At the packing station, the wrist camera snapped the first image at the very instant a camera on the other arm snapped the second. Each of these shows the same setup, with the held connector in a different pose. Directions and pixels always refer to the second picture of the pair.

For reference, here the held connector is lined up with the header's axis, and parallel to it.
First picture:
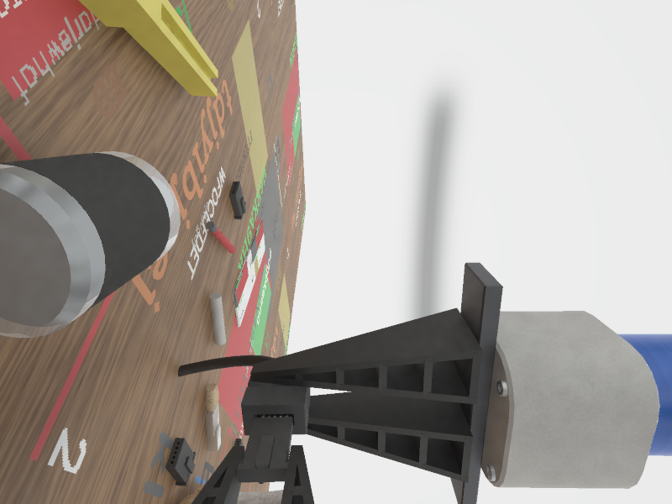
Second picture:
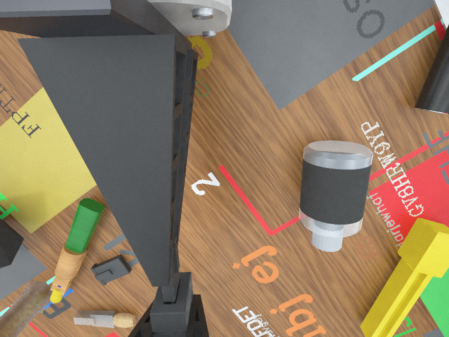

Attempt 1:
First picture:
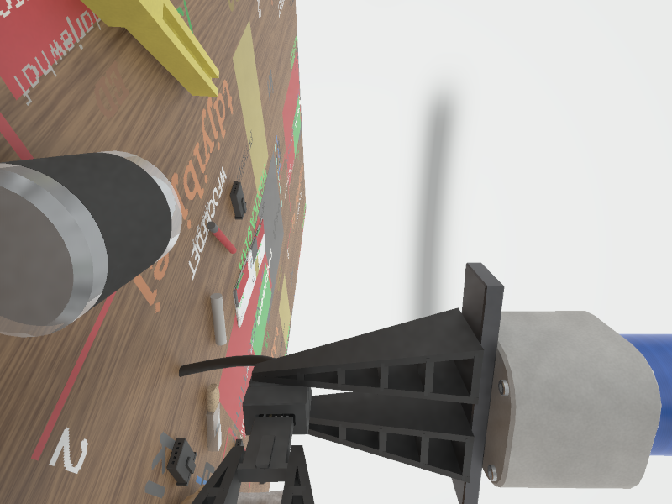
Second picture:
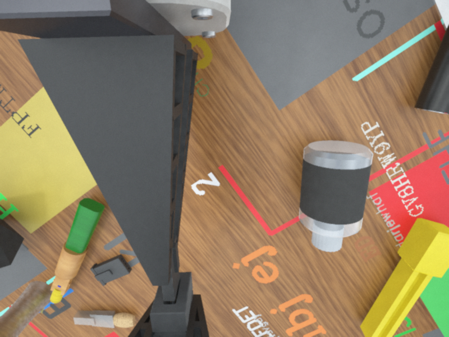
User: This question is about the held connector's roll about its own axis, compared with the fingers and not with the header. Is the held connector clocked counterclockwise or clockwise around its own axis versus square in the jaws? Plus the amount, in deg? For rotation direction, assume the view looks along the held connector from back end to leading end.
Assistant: 0.0 degrees
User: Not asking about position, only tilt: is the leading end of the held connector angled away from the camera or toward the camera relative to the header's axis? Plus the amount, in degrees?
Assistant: Toward, 0.4 degrees
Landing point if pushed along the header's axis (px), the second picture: (172, 290)
